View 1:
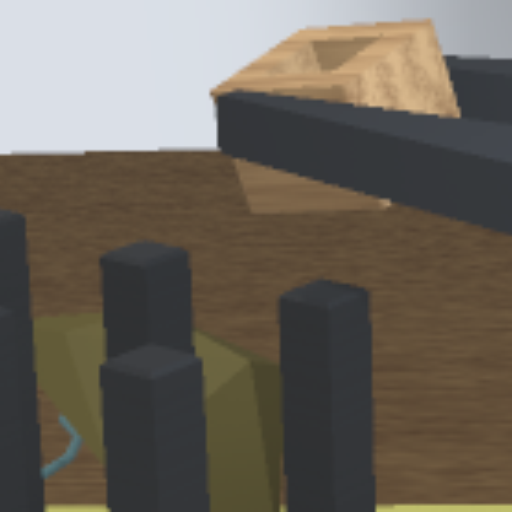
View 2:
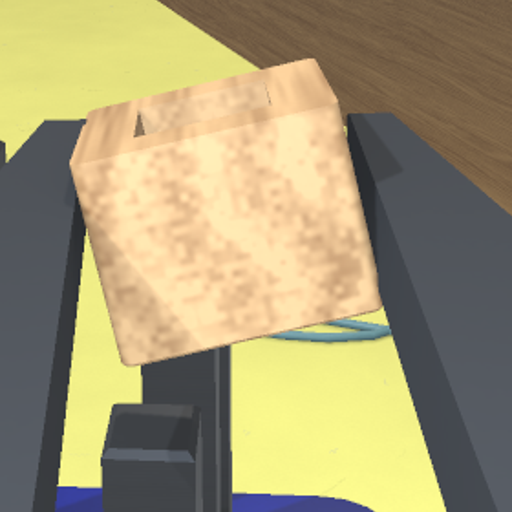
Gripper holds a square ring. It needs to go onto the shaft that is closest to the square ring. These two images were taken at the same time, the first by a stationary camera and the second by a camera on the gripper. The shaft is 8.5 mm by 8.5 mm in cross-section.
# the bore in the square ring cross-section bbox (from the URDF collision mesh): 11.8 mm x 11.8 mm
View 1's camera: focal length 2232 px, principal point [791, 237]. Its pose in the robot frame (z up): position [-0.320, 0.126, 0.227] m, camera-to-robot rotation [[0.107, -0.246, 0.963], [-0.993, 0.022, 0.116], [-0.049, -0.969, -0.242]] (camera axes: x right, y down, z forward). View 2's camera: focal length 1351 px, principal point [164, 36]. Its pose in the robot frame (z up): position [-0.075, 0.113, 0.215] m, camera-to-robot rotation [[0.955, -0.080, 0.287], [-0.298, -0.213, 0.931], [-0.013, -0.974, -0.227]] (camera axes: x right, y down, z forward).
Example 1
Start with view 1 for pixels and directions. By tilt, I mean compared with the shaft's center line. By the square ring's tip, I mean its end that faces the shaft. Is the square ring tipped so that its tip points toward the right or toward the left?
Its tip points toward the right.

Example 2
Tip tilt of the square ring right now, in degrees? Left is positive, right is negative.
-15.3°

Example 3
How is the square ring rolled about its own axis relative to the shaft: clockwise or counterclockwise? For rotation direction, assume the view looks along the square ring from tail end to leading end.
counterclockwise

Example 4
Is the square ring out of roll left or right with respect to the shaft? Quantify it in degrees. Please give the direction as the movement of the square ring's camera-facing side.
right, 5.3°

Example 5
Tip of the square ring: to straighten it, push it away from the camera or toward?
Toward

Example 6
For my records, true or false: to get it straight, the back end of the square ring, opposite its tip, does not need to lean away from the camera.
False

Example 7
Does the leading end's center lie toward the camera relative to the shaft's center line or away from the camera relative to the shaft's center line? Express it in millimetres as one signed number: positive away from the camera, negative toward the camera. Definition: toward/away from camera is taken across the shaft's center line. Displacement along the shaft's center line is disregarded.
7.1

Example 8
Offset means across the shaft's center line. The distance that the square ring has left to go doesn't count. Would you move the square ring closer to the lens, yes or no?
Yes
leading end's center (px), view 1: [361, 175]
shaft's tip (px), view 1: [324, 289]
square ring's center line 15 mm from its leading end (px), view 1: [328, 73]
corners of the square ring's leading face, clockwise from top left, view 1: [248, 214], [338, 144], [470, 138], [385, 210]
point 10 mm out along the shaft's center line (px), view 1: [322, 217]
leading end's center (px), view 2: [247, 294]
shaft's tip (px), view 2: [152, 426]
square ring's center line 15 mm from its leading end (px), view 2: [208, 134]
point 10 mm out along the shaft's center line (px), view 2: [149, 331]
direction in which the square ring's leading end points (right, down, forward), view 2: [0.24, 0.96, 0.14]
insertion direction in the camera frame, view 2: [0.02, 0.95, 0.31]
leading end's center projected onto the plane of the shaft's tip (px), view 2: [248, 425]
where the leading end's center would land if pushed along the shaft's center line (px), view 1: [363, 272]

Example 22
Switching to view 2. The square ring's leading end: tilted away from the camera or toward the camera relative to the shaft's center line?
toward

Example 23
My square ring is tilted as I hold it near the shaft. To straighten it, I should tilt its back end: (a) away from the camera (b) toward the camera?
b
